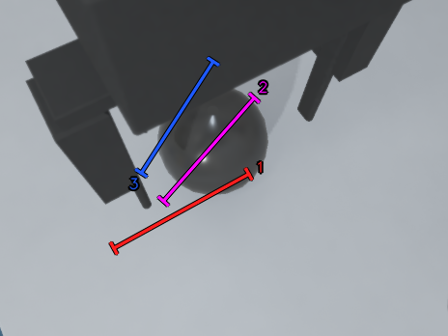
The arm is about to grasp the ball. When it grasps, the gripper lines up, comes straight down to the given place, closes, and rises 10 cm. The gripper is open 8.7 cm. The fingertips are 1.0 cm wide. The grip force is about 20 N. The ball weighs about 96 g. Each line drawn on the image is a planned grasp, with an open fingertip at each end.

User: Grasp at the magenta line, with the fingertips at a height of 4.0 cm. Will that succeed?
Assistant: Yes
